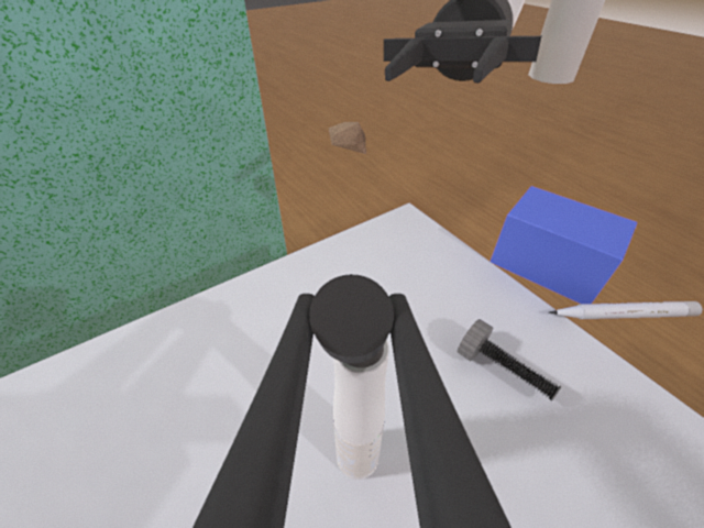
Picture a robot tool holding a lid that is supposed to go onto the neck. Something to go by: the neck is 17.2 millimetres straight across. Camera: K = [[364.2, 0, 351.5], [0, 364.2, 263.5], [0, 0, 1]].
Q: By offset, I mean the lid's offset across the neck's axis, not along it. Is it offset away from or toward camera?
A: Away
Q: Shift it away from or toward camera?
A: Toward
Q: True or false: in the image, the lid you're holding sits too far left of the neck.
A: True
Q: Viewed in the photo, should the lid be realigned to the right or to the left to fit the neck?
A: Right
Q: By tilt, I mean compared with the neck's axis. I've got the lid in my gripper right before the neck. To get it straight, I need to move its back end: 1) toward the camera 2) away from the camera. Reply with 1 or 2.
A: 2
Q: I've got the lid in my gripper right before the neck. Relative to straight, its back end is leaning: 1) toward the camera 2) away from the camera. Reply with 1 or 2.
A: 1
